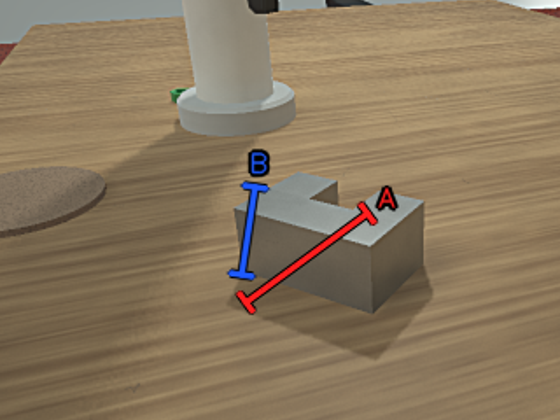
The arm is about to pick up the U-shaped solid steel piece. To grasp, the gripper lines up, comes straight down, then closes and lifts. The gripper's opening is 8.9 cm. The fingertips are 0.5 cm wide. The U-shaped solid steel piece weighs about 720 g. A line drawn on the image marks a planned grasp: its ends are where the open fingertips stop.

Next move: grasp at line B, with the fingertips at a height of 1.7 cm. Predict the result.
It slips out as the fingers close.
